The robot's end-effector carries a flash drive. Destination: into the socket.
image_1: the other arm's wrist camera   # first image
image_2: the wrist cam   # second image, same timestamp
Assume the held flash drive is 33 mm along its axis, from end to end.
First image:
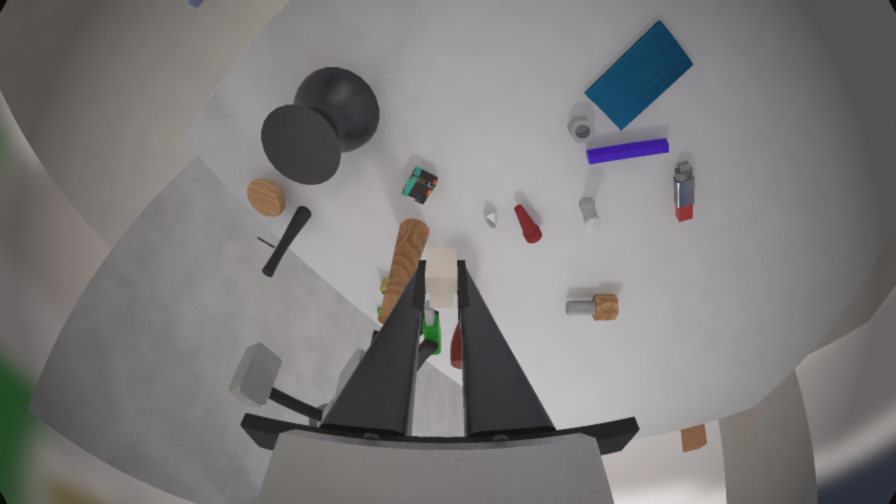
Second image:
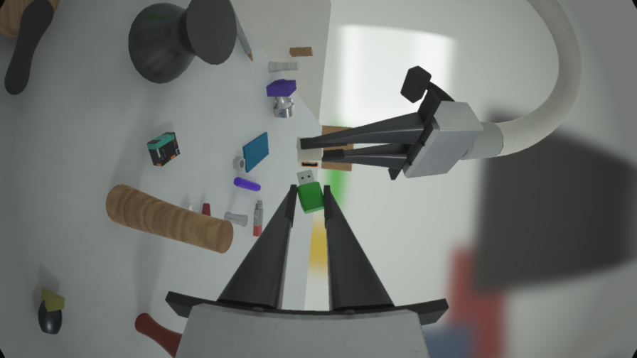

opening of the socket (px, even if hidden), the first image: [442, 294]
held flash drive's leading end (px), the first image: [428, 304]
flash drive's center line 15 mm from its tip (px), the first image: [431, 325]
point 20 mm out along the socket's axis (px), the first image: [442, 317]
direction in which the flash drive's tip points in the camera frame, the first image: [-0.10, -0.93, -0.36]
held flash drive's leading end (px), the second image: [304, 172]
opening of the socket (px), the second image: [309, 164]
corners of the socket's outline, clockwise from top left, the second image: [302, 162], [317, 162], [316, 166], [302, 165]
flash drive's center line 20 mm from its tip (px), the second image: [310, 194]
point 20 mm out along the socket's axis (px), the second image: [308, 184]
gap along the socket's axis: 12.8 mm
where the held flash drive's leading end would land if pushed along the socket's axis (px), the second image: [304, 158]
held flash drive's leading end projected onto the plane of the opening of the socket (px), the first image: [427, 289]
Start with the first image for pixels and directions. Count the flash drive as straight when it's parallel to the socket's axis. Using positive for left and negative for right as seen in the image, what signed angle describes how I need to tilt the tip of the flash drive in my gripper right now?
-5°
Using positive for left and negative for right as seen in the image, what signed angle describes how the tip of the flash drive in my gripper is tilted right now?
5°
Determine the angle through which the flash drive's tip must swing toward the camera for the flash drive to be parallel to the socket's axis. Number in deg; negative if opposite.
+17
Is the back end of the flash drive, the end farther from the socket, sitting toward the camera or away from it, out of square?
Toward the camera
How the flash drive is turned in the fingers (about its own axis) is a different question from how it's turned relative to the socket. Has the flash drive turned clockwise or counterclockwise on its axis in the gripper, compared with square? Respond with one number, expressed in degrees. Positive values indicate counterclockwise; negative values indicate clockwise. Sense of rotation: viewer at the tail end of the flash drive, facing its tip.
-1
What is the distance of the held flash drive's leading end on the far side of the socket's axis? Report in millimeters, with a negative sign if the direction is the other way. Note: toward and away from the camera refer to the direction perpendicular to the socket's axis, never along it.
+4.5
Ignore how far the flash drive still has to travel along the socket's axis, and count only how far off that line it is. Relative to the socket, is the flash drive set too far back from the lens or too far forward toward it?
Too far back from the lens, 4.5 mm.
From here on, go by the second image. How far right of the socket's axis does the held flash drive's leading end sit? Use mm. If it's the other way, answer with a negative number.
-4.4
